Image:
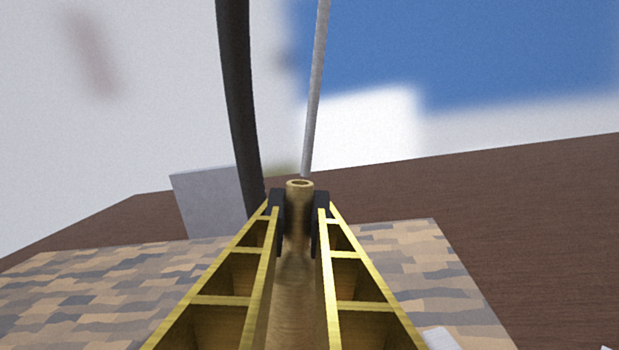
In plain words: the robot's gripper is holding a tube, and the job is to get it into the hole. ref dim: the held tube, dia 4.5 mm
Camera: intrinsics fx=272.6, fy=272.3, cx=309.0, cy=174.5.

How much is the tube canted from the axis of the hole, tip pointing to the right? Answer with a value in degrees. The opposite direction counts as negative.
-3
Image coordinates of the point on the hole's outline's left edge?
x=291, y=182
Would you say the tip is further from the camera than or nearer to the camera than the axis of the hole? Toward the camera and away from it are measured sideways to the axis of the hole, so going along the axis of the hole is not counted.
Nearer
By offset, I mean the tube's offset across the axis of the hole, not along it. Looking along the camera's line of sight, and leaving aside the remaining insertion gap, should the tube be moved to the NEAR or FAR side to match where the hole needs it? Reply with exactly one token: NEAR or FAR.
FAR
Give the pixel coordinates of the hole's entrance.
x=300, y=182
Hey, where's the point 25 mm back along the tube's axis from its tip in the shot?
x=311, y=117
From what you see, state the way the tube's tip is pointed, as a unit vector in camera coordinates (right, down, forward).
[-0.11, 0.95, 0.28]
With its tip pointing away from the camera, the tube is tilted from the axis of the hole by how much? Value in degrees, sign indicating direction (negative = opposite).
4
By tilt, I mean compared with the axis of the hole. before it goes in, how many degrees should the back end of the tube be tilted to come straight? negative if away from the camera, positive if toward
-4°
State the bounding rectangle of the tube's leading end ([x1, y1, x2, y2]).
[300, 174, 310, 177]
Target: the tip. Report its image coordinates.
x=305, y=175
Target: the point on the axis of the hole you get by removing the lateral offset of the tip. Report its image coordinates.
x=300, y=173
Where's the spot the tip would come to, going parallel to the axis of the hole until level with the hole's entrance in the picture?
x=304, y=185
